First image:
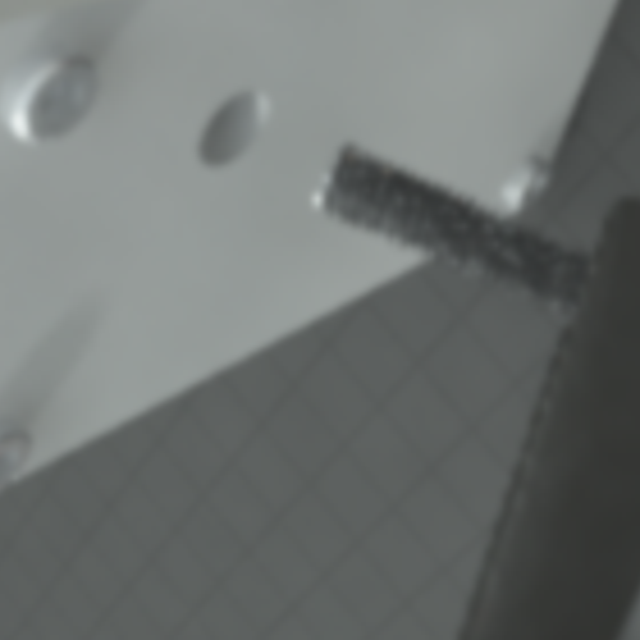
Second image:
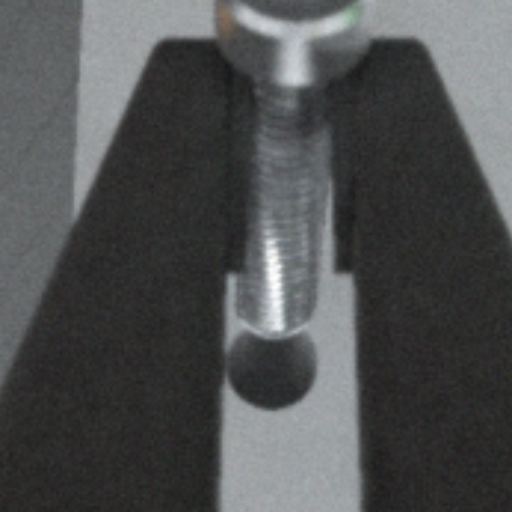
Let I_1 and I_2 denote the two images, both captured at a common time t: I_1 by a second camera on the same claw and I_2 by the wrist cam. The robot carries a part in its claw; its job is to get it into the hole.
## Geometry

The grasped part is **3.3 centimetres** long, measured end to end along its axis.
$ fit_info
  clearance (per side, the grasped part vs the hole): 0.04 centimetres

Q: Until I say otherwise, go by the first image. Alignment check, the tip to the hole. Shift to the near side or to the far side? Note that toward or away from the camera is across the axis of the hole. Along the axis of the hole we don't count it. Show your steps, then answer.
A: Tip at (330, 175), hole at (233, 129)
Gap along the axis ≈ 7.8 mm
Pushed straight in, it lands at (257, 120)
Its miss has a component of 12.9 px to the far side
Scale that way ≈ 6.88 px/mm
Offset = 12.9 / 6.88 = 1.9 mm
Final answer: near side

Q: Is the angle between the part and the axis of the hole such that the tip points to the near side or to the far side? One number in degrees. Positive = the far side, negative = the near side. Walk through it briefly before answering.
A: If it were straight, the part would be seen about 63° from end-on
It's seen about 80° from end-on
Its tail end leans 80 - 63 = 17° to the far side, so its tip points to the near side
Final answer: -17

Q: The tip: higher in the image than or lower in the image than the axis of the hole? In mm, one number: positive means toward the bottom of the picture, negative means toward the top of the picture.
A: -1.6

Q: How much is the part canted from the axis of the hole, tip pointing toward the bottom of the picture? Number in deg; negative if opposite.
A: 14
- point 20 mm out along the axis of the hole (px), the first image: (430, 279)
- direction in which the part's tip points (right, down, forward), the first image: [-0.92, -0.40, -0.03]
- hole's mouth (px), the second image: (271, 363)
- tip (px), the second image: (275, 305)
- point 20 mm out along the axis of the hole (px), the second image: (282, 299)
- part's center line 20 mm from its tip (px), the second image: (286, 118)
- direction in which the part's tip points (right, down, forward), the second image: [-0.04, 0.68, 0.74]
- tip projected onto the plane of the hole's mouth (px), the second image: (271, 329)

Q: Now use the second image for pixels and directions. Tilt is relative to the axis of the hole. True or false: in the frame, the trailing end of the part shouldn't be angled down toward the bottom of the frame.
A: False

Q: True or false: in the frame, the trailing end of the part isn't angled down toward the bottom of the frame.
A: True
